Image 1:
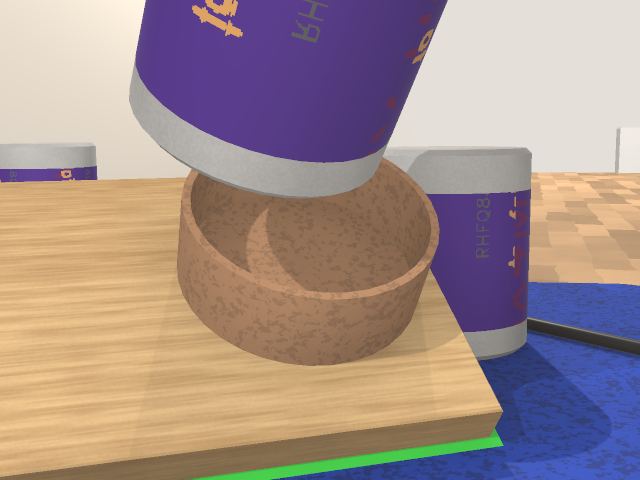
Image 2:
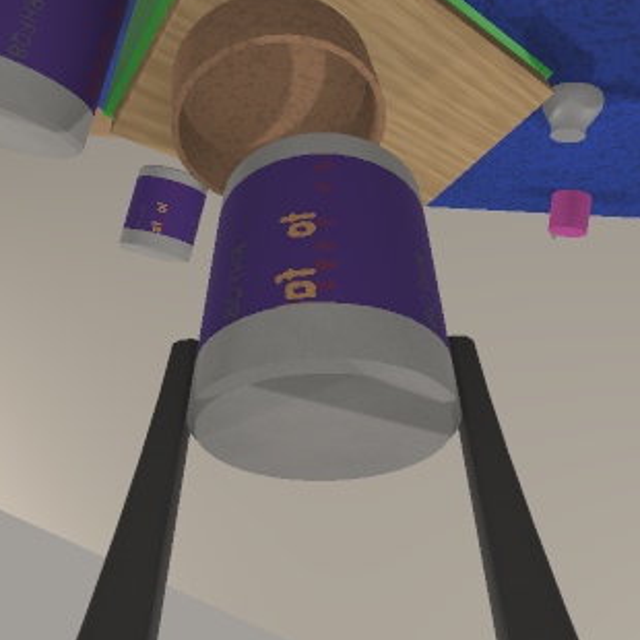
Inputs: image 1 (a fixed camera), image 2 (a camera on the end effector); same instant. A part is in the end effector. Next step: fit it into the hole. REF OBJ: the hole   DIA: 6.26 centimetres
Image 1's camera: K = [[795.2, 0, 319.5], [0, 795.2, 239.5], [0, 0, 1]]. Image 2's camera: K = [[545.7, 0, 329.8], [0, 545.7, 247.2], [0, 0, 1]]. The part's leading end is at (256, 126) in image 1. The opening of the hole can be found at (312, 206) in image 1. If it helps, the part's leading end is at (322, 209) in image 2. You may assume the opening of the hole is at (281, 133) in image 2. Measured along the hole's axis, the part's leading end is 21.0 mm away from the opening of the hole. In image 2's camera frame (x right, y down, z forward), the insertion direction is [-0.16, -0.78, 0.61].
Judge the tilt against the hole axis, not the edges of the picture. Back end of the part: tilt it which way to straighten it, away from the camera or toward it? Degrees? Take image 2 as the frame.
Away from the camera, 5°
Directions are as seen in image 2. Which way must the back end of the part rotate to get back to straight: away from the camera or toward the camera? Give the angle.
Away from the camera, 5°
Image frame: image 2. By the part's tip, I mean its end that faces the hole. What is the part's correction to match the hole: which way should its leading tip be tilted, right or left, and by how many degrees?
Left, 8 degrees
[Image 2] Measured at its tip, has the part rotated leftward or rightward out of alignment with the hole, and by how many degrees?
Rightward, 8°
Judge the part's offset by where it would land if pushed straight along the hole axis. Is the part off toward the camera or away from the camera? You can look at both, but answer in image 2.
away from the camera
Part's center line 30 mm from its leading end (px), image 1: (291, 9)
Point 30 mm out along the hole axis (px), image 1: (333, 106)
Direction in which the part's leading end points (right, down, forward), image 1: [-0.30, 0.77, 0.57]
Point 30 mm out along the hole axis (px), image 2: (293, 203)
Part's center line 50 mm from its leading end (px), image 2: (323, 348)
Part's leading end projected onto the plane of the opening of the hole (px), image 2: (312, 163)
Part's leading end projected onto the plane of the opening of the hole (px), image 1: (247, 194)
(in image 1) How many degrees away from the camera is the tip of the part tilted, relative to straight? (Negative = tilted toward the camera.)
-5°
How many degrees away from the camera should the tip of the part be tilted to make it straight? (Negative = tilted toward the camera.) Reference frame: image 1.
5°
